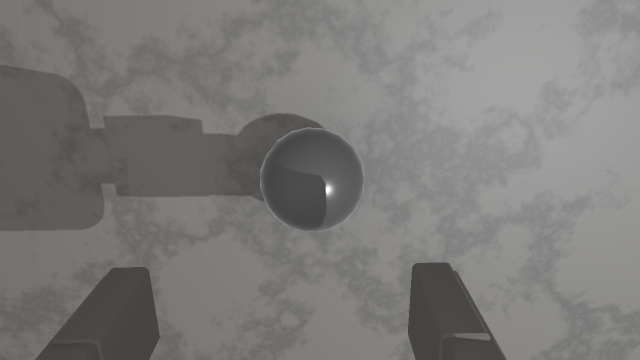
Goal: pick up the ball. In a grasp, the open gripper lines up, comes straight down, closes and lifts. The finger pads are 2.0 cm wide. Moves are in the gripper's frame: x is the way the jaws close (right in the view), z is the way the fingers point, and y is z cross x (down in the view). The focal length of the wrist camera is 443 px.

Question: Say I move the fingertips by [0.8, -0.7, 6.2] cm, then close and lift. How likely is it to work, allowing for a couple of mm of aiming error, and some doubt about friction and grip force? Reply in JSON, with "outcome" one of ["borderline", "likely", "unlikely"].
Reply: {"outcome": "unlikely"}
